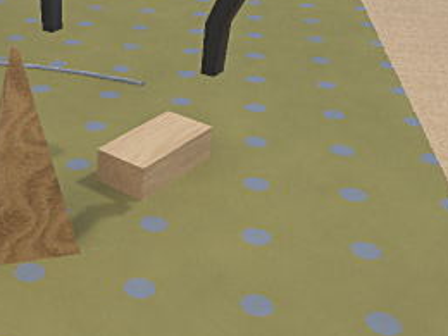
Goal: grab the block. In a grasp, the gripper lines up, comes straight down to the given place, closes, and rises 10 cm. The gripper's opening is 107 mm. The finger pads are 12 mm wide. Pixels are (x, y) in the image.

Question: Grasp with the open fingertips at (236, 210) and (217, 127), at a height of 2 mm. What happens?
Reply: The fingers miss it, and close on air.
